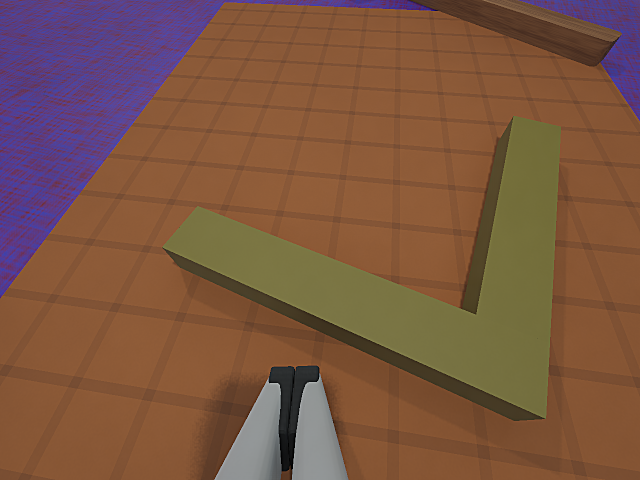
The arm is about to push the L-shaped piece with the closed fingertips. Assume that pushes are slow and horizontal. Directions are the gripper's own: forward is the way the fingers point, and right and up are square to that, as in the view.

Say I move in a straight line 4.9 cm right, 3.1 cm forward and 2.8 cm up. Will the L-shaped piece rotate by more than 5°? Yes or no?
No

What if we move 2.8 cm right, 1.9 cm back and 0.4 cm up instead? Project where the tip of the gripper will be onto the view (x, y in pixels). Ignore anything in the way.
[388, 416]

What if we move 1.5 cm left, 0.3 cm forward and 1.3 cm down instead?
[259, 406]
